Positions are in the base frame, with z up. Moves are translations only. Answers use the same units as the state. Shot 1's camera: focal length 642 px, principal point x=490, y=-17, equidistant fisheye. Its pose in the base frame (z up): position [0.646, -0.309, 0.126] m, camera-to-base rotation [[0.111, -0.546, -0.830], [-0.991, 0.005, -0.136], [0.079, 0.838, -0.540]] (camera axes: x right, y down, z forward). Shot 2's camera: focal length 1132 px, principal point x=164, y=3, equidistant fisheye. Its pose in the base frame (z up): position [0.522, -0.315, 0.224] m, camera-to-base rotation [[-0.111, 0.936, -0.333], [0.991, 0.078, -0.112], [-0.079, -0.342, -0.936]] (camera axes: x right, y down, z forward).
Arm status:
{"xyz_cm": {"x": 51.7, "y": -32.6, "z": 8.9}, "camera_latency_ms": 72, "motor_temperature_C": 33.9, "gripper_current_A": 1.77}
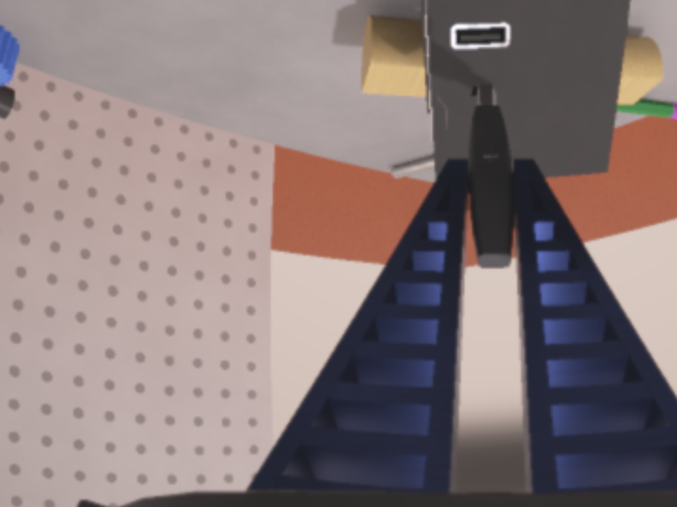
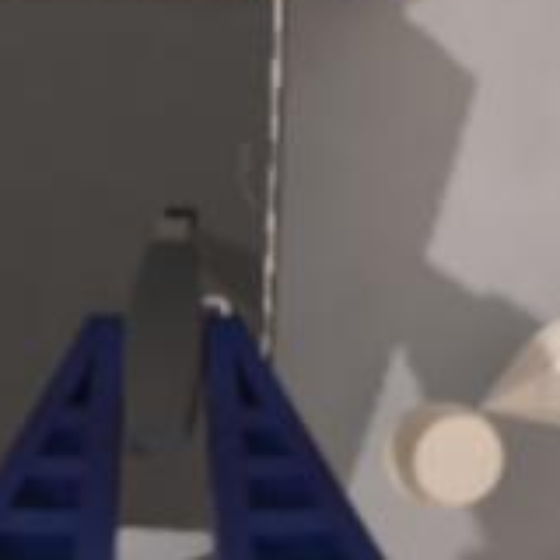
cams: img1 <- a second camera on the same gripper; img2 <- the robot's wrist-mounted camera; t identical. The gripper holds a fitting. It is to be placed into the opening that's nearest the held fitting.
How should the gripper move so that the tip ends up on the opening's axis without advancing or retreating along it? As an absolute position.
{"x": 51.6, "y": -32.5, "z": 9.0}
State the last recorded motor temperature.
33.9 C
